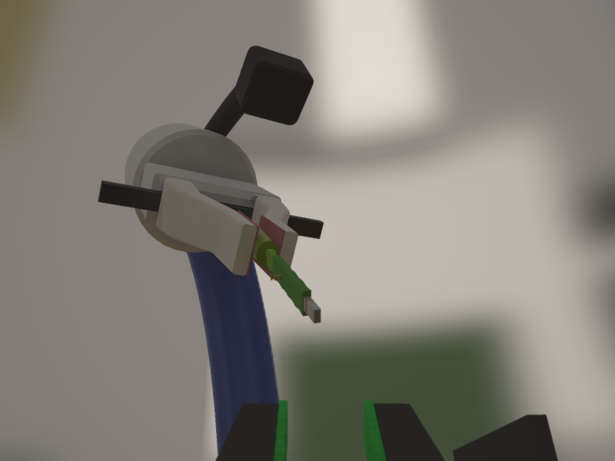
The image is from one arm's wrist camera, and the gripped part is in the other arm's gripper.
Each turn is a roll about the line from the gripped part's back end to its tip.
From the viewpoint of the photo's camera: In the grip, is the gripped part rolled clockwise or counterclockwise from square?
counterclockwise
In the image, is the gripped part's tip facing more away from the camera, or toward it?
toward
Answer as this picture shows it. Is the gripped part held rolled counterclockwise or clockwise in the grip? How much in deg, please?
counterclockwise, 16°
